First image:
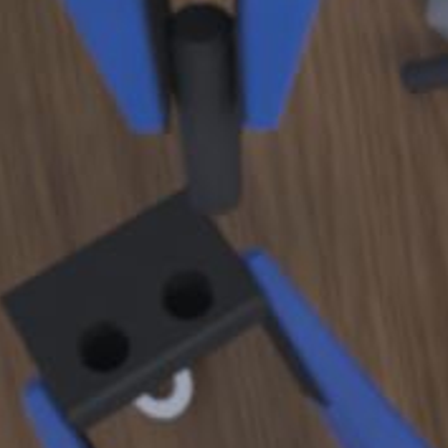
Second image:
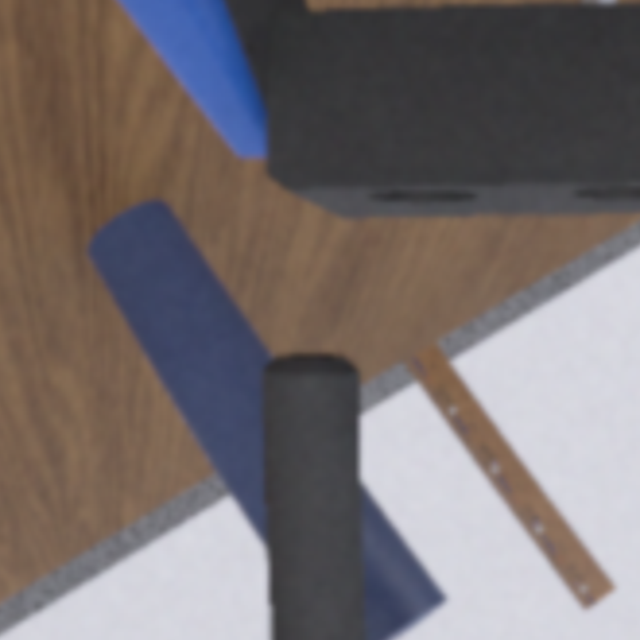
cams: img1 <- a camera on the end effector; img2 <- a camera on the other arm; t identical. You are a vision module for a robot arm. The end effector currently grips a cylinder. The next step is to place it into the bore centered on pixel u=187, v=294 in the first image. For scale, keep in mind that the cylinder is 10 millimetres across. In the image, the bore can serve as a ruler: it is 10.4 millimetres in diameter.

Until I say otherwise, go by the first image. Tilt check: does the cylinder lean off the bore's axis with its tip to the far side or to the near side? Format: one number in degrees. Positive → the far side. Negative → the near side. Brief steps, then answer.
If it were straight, the cylinder would be seen about 24° from end-on
It's seen about 28° from end-on
Its back end leans 28 - 24 = 4° to the far side, so its tip points to the near side
Final answer: -4
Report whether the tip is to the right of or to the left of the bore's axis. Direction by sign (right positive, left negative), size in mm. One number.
7.8
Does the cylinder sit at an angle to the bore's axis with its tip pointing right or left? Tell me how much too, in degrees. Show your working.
Tip at (216, 195)
30 mm back along its center line: (207, 103)
If it were straight, that would be at (210, 116)
The difference has a component of 1.8 px left
At about 6.55 px/mm, that's 1.8 / 6.55 = 0.3 mm
Its back end leans asin(0.3 / 30) = 1° that way, so its tip points right
Final answer: 1° right
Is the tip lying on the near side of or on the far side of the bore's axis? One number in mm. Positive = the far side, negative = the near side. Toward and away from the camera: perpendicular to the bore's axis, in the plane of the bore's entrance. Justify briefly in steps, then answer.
The first image: tip at (216, 195), bore at (187, 294)
The second image: tip at (311, 356), bore at (422, 196)
Let g be the gap along the axis, d the offset away from the first image's camera, and s the offset to the right in the first image
s ≈ 7.8 mm
In the first image it looks 16.6 mm out along the axis: 0.3 g + 0.95 d - 0.07 s = 16.6
In the second image it looks 15.9 mm out along the axis: 0.99 g + 0.11 d - 0.03 s = 15.9
Solving: g = 14.8 mm, d = 13.4 mm
Final answer: 13.4
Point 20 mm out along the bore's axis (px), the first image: (180, 260)
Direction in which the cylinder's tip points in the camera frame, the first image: [-0.05, 0.47, 0.88]
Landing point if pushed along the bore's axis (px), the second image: (310, 209)
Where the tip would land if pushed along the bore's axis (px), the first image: (218, 225)
